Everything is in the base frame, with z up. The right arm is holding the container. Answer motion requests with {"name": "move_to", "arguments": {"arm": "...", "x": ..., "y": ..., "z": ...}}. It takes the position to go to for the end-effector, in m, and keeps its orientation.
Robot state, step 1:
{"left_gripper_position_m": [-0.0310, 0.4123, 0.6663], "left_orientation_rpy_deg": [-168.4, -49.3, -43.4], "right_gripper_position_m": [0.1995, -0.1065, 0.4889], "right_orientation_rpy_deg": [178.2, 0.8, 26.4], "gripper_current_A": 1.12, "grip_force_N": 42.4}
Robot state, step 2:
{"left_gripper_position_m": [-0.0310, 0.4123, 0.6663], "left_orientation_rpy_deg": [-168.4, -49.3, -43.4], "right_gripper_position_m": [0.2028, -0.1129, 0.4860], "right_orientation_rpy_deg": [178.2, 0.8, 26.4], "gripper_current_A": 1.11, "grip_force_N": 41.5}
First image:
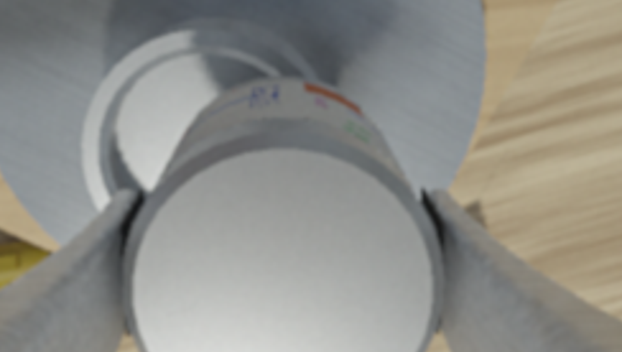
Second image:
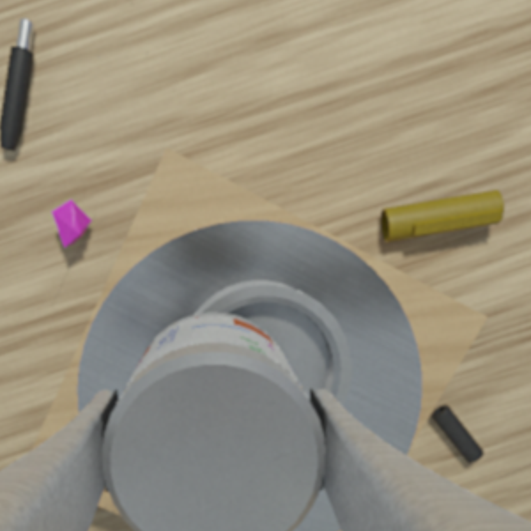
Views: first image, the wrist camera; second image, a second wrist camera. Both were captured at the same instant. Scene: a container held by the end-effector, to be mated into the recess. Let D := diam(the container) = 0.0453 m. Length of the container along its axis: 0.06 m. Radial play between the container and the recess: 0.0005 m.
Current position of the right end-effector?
[0.2028, -0.1129, 0.4860]
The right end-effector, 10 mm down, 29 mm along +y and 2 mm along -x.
{"name": "move_to", "arguments": {"arm": "right", "x": 0.2008, "y": -0.0839, "z": 0.4760}}
